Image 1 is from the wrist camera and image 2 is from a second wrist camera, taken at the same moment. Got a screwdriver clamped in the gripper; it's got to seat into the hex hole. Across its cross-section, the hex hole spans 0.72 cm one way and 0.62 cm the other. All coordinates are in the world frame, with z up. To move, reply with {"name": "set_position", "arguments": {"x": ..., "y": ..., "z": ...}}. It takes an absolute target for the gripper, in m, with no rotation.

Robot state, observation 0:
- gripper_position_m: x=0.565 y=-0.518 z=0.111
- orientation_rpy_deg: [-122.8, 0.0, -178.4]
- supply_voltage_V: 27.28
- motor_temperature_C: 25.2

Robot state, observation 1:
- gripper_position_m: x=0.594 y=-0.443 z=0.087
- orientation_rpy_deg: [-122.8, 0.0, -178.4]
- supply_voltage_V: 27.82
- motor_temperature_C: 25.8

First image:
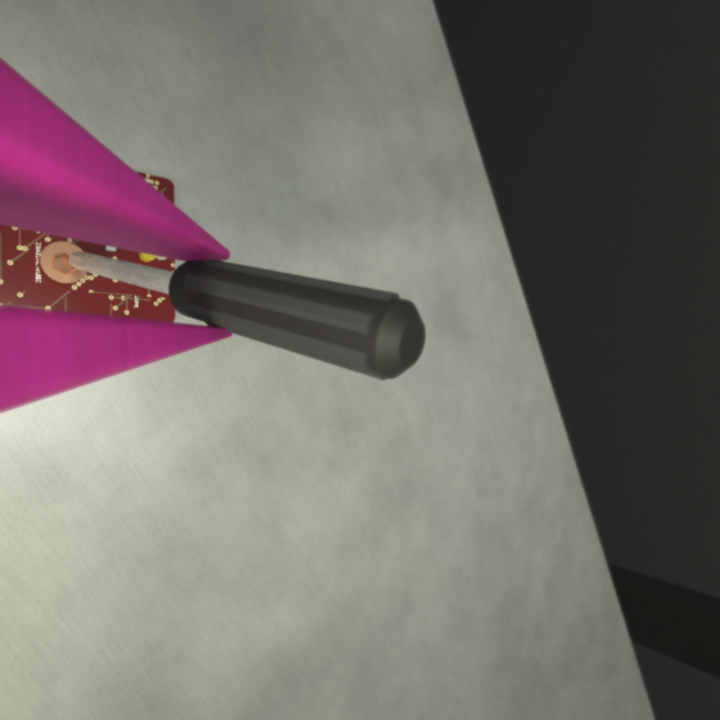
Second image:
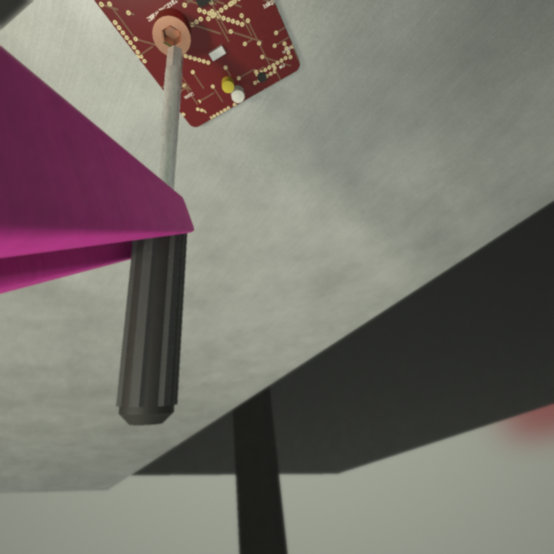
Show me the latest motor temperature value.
25.8 C

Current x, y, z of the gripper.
x=0.594 y=-0.443 z=0.087
